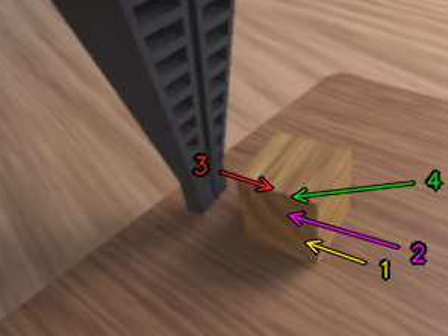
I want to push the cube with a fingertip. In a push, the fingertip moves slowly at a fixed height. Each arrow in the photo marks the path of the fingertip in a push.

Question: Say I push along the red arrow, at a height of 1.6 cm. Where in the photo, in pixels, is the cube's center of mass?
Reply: [297, 196]

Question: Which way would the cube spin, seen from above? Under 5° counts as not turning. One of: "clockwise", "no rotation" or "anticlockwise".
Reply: no rotation
